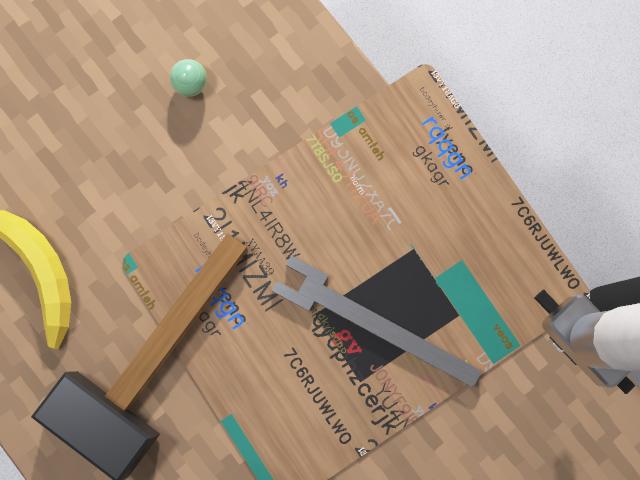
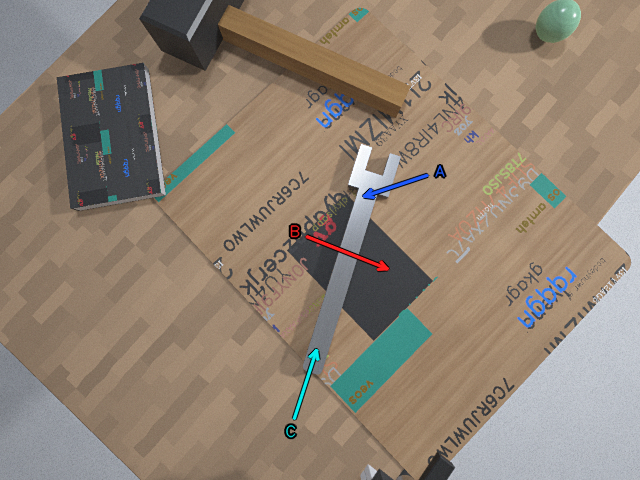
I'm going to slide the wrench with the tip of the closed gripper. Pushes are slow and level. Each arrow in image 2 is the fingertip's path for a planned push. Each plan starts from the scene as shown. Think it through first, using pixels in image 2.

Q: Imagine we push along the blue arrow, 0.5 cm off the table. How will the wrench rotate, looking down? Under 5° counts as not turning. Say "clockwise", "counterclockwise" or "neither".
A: Center of mass: (350, 247)
Path: (426, 175) to (364, 196)
Looking along the push, its line passes 4.1 cm right of the center of mass.
Pushing on the right turns it counterclockwise.
Answer: counterclockwise

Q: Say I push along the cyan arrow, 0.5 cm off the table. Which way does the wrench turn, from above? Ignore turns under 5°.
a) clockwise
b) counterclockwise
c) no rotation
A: Center of mass: (350, 247)
Path: (294, 418) to (316, 350)
The line of the push goes through the center of mass.
That leaves almost no lever to turn it.
Answer: c
